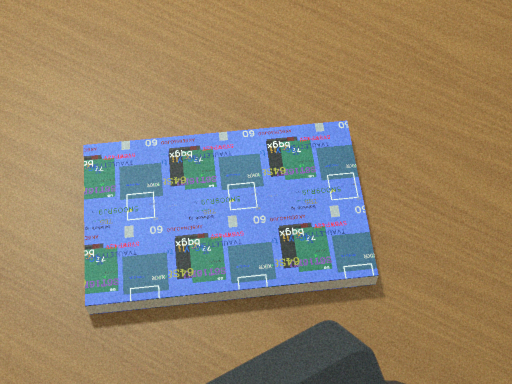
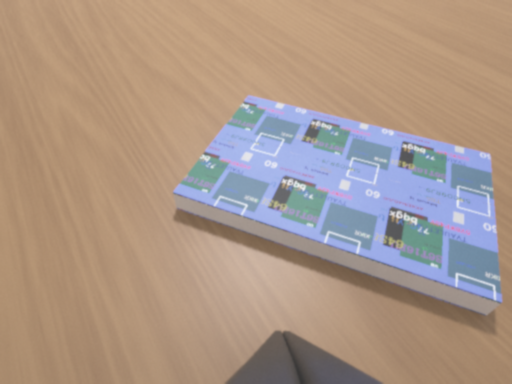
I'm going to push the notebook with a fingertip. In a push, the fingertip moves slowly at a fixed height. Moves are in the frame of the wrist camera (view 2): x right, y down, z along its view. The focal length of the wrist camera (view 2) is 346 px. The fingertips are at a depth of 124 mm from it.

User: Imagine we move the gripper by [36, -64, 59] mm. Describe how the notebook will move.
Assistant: It slides along with almost no turn.
